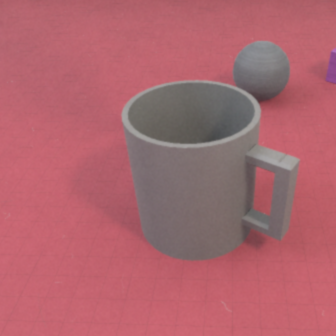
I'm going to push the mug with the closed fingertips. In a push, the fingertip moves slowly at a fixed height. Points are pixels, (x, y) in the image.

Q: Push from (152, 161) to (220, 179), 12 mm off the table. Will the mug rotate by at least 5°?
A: Yes.

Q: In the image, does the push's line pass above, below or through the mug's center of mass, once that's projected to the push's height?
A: Above it

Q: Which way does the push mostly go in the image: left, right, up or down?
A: right
